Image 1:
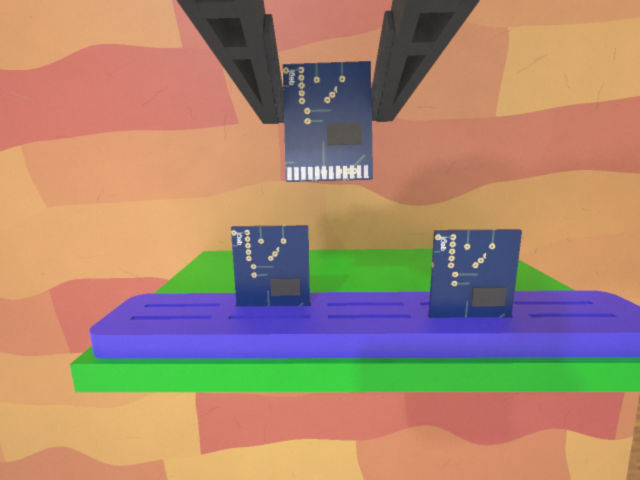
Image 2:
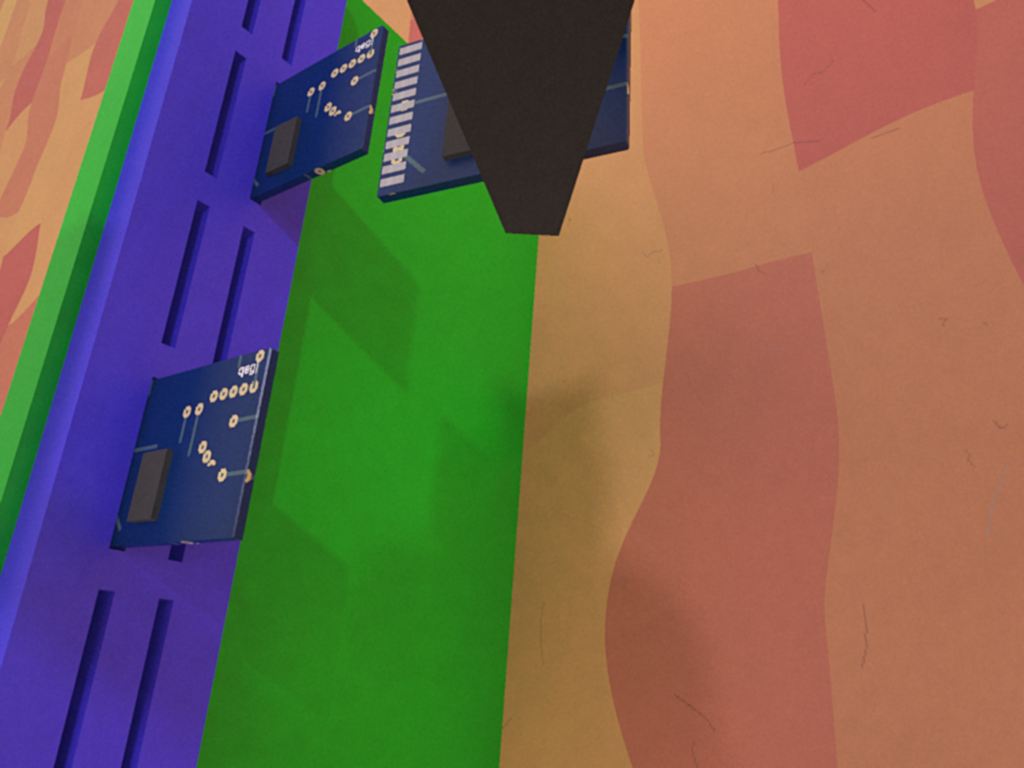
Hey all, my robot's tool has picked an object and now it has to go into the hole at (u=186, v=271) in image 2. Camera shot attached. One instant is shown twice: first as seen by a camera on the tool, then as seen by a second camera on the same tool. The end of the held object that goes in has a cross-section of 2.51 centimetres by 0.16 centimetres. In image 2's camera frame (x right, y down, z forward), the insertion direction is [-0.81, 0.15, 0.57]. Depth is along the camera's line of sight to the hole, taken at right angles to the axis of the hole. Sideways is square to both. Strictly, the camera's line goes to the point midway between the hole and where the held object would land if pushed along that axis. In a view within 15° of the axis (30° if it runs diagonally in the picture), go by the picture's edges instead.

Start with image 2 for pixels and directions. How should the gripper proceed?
Swing the object's tail end 8 degrees up in the image and 8 degrees closer to the camera, pivoting on its leading end. Shift the object 7.8 mm down in the image and 9.4 mm closer to the camera. Then push it straight in.
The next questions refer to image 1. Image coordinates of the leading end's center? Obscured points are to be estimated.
[329, 180]
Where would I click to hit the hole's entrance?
[368, 316]
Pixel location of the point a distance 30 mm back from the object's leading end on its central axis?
[326, 75]
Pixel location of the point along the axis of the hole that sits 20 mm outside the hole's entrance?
[370, 255]
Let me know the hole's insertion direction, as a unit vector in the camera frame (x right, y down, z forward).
[0.02, 0.97, 0.23]
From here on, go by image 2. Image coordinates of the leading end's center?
[390, 122]
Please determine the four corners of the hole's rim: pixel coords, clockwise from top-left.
[197, 199], [210, 206], [175, 348], [161, 343]
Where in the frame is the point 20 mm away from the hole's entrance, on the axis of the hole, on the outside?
[265, 240]
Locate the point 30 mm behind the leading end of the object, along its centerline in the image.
[600, 66]
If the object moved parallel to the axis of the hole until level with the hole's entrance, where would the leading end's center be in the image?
[205, 208]
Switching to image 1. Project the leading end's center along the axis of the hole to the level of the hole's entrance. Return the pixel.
[330, 315]
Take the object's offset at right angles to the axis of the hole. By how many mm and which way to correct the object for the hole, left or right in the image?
12.2 mm right
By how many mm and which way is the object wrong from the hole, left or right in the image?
12.2 mm left
